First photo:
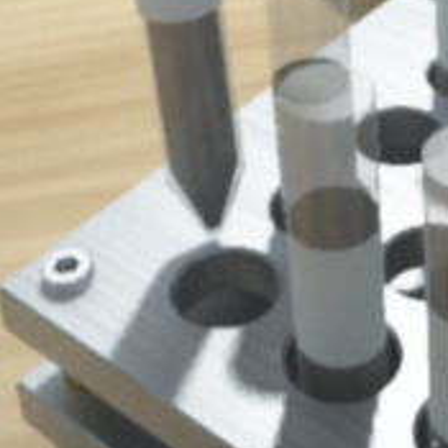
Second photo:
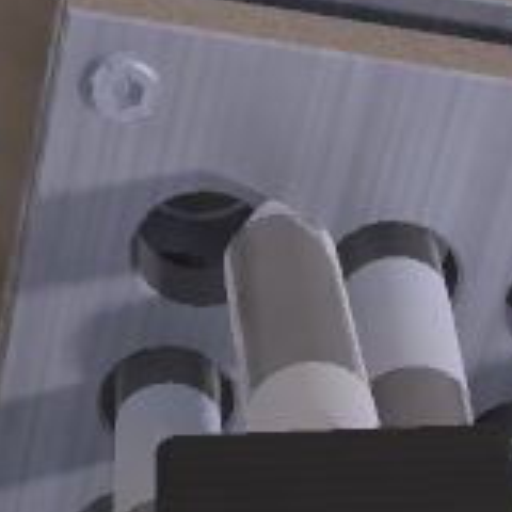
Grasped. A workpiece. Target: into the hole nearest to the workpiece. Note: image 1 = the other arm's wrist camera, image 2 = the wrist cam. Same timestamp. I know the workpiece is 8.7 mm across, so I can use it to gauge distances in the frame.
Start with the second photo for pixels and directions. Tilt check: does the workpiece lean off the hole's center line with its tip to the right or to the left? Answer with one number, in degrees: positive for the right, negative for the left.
-3
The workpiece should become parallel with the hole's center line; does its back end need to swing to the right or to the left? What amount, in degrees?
Left, 3 degrees
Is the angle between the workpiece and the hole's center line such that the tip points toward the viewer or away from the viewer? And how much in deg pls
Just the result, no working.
Away, 4 degrees
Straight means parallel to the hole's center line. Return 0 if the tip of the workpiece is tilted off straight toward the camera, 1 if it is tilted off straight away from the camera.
1
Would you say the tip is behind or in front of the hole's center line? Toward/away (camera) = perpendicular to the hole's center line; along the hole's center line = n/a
In front
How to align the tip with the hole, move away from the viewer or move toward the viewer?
Away
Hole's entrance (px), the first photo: (226, 285)
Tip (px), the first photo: (214, 230)
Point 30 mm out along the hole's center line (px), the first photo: (199, 44)
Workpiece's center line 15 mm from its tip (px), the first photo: (196, 112)
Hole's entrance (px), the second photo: (203, 253)
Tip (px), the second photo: (270, 212)
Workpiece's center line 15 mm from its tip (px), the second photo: (290, 313)
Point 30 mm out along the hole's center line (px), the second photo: (213, 502)
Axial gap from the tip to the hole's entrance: 1.4 mm
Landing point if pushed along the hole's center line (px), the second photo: (269, 203)
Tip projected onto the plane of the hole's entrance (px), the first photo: (215, 240)
